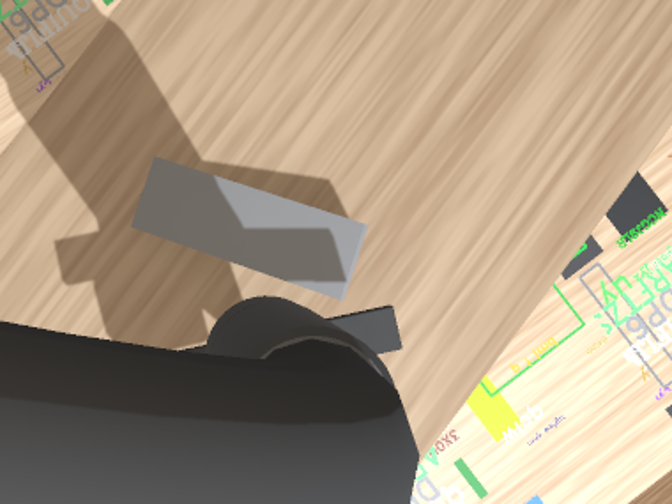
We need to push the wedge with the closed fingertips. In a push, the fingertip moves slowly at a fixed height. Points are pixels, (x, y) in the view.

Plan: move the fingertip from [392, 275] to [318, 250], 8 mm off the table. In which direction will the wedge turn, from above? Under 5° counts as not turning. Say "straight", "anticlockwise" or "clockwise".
straight
